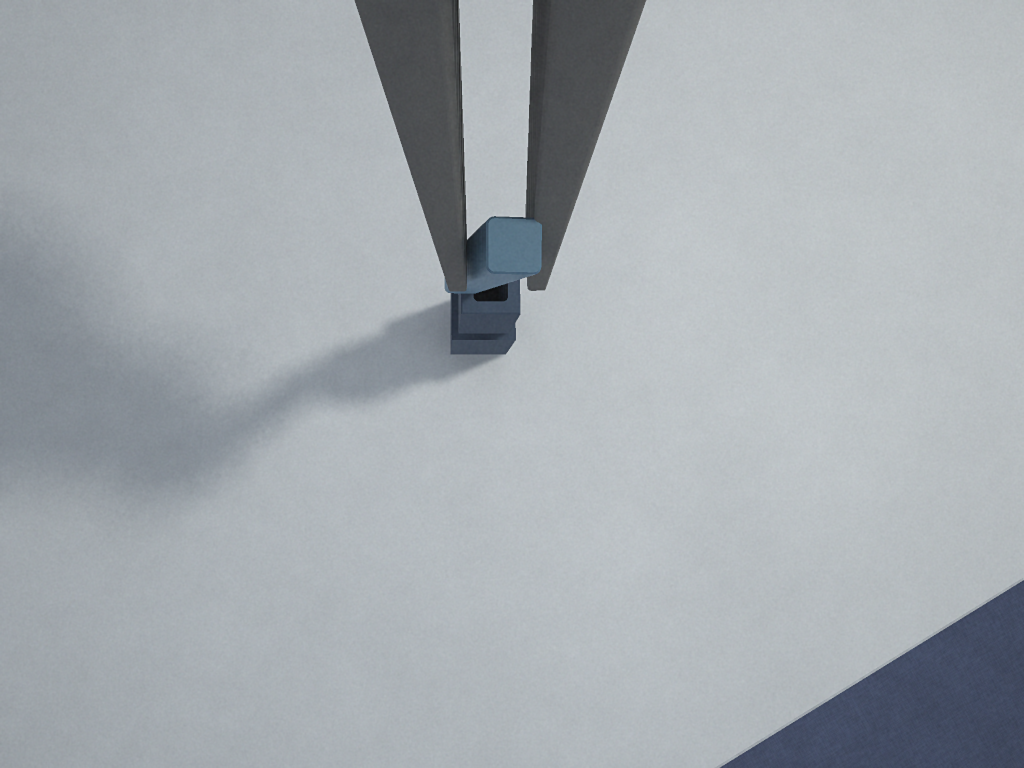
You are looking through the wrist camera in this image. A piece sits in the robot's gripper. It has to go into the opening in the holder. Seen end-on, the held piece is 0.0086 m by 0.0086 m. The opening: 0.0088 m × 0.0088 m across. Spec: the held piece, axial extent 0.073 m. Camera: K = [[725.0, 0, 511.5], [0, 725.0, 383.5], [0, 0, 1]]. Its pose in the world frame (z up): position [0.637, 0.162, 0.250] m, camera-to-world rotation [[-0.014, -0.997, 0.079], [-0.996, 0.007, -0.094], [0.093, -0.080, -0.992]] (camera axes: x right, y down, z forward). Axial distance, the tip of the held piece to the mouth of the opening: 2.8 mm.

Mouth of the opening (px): (490, 284)
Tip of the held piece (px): (461, 276)
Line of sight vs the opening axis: 13°
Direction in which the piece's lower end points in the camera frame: [-0.18, -0.08, 0.98]
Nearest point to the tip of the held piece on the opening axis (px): (491, 282)
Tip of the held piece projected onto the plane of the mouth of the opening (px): (461, 278)
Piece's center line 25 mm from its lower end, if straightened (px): (464, 249)
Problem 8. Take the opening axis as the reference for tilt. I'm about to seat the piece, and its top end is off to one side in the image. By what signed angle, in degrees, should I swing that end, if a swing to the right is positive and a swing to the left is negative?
-5°
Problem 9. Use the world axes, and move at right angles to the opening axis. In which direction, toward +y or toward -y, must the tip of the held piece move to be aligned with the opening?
-y
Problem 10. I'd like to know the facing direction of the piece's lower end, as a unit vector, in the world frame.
[0.16, 0.08, -0.98]
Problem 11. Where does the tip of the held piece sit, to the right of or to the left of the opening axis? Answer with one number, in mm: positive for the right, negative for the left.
-7
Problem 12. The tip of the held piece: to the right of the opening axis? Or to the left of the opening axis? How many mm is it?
7 mm left
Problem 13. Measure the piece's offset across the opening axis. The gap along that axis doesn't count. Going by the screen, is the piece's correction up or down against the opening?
The correction is down on the screen.
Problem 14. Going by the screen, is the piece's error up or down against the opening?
The error is up on the screen.
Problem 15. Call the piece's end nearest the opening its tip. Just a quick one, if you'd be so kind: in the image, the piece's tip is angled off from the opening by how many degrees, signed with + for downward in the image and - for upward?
-9°
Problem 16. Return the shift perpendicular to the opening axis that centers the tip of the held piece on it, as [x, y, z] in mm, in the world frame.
[-1.4, -7.4, 0.0]
